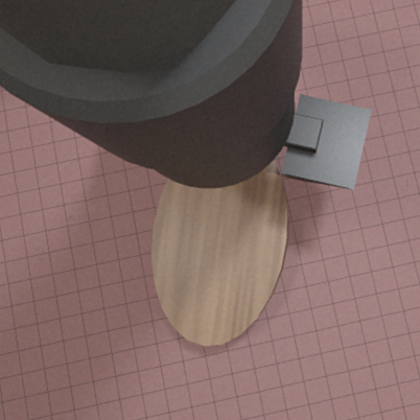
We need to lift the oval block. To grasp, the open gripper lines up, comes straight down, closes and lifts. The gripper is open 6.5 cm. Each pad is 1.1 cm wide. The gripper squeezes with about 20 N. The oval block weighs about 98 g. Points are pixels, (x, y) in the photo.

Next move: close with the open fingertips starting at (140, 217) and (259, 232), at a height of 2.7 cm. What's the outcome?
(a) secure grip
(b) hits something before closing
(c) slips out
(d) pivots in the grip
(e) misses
e
